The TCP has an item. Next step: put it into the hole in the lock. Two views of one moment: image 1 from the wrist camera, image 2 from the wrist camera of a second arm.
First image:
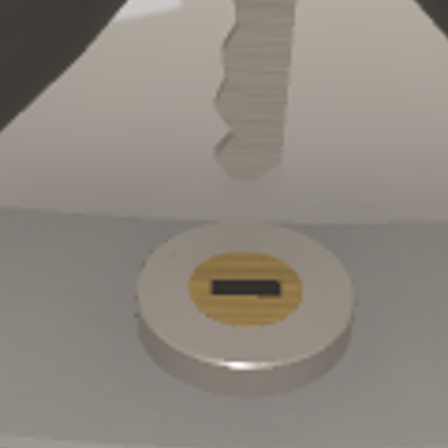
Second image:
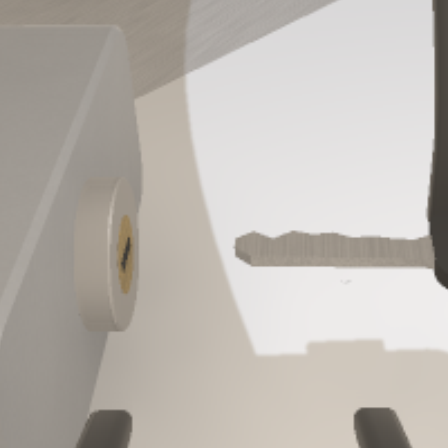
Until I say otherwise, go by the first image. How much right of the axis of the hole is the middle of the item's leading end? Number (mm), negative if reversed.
-0.9

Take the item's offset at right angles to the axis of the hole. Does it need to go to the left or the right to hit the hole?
right

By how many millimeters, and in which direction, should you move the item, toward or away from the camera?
0.9 mm away from the camera

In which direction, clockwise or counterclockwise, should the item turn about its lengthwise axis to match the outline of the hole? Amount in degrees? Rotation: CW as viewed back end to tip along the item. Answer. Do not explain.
Counterclockwise, 1 degree
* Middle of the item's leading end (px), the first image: [244, 175]
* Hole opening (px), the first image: [245, 288]
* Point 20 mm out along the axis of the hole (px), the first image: [252, 163]
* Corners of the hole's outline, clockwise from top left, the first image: [210, 279], [280, 280], [281, 296], [210, 294]
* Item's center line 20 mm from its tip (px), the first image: [255, 27]
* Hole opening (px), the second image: [125, 254]
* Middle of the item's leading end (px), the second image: [235, 247]
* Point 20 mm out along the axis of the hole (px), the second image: [241, 254]
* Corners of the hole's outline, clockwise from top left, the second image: [128, 233], [130, 245], [122, 276], [120, 263]
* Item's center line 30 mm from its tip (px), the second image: [410, 249]
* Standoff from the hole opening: 18.9 mm
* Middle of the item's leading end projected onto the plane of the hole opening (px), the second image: [126, 247]
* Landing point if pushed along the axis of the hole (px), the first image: [237, 292]
